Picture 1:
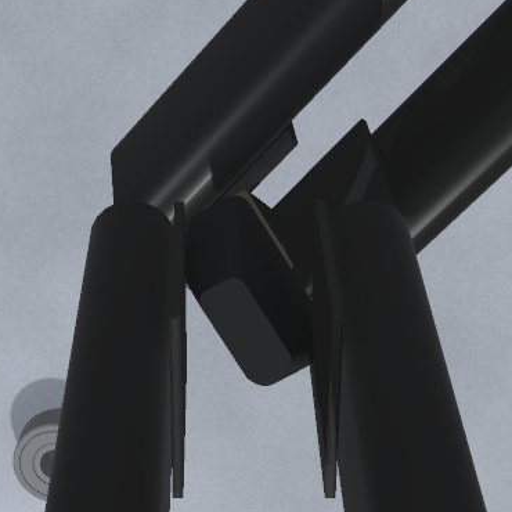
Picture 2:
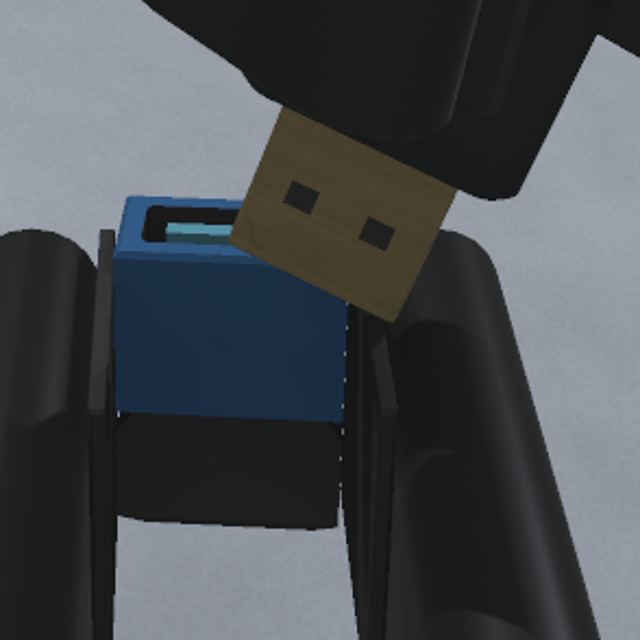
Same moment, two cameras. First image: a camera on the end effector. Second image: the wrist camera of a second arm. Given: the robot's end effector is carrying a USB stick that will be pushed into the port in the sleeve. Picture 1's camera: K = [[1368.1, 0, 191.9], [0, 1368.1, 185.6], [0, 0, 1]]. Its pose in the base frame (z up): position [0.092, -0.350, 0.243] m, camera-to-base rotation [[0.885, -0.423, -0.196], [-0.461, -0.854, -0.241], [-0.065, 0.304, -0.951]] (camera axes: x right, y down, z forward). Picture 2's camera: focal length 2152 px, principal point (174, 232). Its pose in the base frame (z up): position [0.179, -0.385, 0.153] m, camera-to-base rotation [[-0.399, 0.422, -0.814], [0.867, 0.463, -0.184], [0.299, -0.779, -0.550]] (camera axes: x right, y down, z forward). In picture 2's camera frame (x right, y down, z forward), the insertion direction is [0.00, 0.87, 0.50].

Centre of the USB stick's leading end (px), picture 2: (317, 269)
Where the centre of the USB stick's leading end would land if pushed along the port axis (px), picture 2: (316, 295)
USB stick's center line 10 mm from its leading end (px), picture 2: (372, 145)
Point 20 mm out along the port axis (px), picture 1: (262, 388)
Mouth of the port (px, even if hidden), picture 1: (238, 290)
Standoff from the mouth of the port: 2.0 mm
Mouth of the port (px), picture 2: (234, 226)
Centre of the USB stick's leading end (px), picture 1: (254, 234)

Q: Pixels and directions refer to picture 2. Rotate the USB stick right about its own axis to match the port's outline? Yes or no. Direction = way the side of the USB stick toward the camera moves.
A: Yes

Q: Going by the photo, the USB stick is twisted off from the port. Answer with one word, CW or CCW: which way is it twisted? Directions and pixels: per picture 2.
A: CW

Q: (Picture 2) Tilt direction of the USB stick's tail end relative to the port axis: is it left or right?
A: Right
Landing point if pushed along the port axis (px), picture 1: (252, 226)

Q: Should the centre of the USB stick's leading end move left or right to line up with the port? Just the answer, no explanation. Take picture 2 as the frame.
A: Left

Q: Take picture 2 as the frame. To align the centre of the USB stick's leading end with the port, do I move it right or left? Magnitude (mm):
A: Left, 5.7 mm

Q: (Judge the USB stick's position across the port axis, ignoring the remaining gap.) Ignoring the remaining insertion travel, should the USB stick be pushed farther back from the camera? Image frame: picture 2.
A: Yes.

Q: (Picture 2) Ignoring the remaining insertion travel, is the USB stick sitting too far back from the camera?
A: No.
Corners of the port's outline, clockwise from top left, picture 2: (147, 205), (326, 212), (324, 249), (140, 241)

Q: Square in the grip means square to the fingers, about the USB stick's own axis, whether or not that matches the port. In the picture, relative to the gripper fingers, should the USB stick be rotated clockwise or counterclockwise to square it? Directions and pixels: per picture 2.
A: It should be rotated clockwise.

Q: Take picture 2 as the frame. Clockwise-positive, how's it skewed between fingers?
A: -31.3°

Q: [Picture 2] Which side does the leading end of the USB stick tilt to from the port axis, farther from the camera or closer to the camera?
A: Farther

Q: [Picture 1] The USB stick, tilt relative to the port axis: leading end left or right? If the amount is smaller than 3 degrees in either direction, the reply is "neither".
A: Right

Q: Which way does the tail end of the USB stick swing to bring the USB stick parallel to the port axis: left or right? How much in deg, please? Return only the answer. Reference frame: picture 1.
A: Right, 7.4 degrees
